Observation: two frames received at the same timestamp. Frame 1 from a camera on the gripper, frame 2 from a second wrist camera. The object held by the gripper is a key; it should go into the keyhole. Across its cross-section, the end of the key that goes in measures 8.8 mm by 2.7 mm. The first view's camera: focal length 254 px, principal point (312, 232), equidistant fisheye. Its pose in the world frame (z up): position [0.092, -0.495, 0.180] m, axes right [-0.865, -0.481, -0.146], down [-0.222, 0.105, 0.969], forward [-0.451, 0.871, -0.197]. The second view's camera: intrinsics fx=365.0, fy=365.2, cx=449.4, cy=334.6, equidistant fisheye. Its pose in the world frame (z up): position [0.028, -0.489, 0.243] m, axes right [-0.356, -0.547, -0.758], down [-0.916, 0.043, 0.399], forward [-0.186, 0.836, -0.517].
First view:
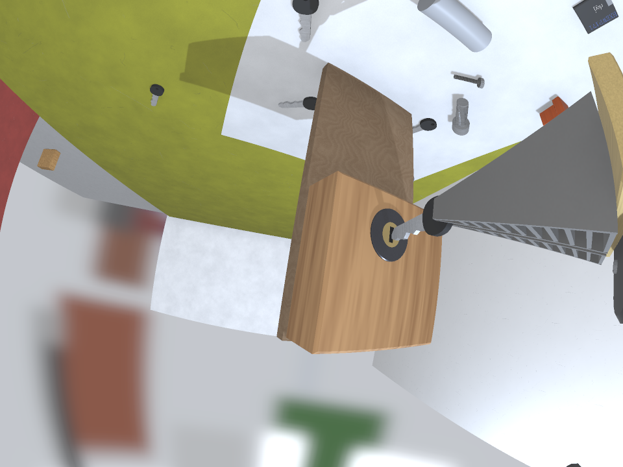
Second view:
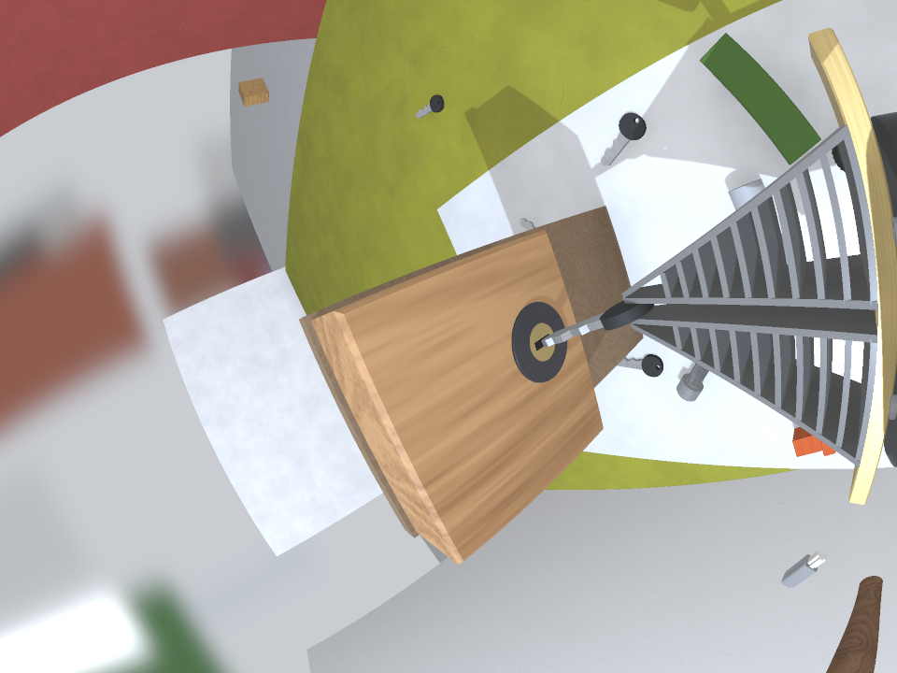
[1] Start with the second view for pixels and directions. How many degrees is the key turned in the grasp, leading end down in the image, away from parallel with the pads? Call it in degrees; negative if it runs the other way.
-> +12
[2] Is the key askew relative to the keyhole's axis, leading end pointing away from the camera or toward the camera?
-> Toward
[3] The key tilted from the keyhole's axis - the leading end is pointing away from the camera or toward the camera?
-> Toward
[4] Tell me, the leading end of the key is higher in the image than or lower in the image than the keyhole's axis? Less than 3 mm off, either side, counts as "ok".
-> ok
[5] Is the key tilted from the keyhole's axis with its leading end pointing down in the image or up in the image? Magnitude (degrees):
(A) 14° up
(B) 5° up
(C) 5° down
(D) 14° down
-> D
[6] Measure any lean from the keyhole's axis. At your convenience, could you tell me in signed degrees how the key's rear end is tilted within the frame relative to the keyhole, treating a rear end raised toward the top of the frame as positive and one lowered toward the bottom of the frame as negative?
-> +14°
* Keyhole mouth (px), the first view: (391, 234)
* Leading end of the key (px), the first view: (393, 236)
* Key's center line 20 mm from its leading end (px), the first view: (415, 226)
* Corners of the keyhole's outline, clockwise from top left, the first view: (390, 226), (393, 227), (392, 243), (388, 242)
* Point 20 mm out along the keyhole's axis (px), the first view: (418, 230)
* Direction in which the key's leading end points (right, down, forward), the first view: [-0.30, 0.27, 0.91]
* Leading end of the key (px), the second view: (544, 342)
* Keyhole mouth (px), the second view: (542, 342)
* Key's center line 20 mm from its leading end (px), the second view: (586, 326)
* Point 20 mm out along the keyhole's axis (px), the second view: (584, 340)
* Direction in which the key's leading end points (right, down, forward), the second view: [-0.55, 0.29, 0.78]
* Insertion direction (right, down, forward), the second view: [-0.55, 0.04, 0.84]
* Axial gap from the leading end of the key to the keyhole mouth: 2.5 mm
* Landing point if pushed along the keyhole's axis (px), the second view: (539, 342)
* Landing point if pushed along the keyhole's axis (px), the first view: (390, 237)
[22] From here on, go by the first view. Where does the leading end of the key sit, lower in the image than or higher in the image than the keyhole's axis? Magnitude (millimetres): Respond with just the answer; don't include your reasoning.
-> 1.4 mm lower
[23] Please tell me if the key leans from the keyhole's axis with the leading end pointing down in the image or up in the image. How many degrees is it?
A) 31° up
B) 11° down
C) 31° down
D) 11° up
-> B
